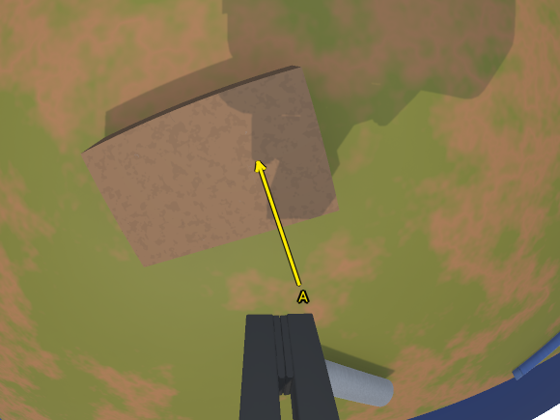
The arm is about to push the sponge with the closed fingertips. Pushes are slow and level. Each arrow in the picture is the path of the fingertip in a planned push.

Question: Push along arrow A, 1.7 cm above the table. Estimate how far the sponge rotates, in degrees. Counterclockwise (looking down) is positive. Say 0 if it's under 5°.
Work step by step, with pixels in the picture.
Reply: The push goes from (299, 284) to (258, 162).
In the picture, it goes mostly up.
The center of mass is at (212, 168). Projected to the push's height, it's at (211, 172).
The push's line passes right of the center of mass.
Pushing up, right of the center of mass, turns it counterclockwise.
Answer: 23
